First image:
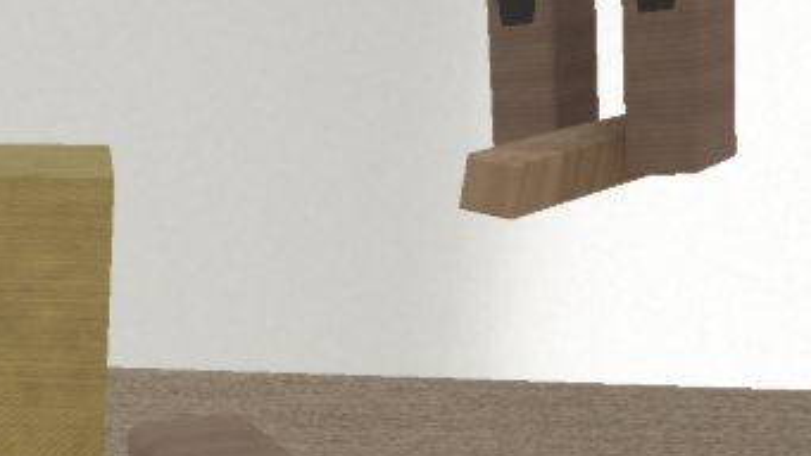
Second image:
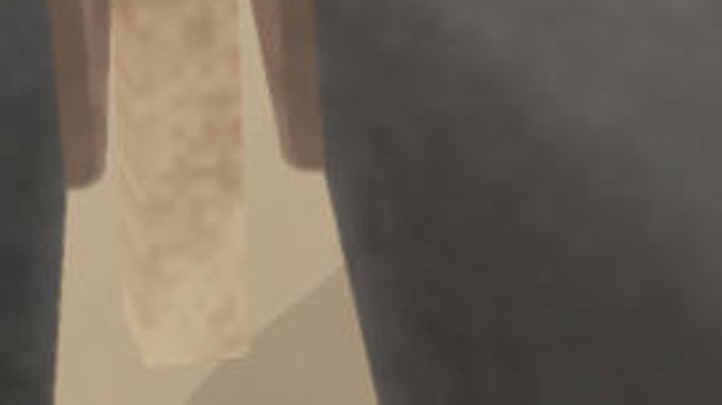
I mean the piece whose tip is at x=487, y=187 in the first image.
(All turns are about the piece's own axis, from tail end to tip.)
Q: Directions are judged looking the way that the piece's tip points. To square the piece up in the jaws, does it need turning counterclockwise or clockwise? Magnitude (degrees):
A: clockwise, 12°
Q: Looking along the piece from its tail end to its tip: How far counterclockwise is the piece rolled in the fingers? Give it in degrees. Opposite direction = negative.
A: +12
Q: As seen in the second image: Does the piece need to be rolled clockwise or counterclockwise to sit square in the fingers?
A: clockwise
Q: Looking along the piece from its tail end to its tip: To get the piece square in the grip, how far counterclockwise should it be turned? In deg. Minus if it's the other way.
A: -12
